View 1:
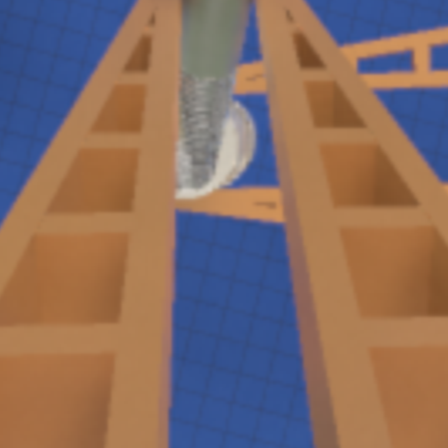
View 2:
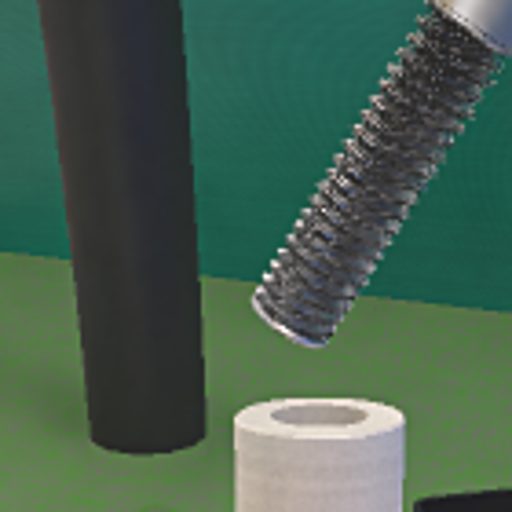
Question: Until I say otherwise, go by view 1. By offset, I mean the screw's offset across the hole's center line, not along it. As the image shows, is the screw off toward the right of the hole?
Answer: Yes
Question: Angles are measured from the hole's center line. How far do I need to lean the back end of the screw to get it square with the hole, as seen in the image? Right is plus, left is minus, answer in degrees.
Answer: -9°
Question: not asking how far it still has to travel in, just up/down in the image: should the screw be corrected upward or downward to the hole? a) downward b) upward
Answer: b
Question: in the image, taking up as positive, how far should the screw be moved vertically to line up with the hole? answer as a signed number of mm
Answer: +4.1 mm
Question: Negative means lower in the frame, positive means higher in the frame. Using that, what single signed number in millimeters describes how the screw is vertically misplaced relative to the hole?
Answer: -4.1 mm
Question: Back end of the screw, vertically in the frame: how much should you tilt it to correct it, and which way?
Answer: 31°, down
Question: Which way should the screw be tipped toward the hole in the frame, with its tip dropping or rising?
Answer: rising
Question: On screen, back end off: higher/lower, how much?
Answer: Higher, 31°
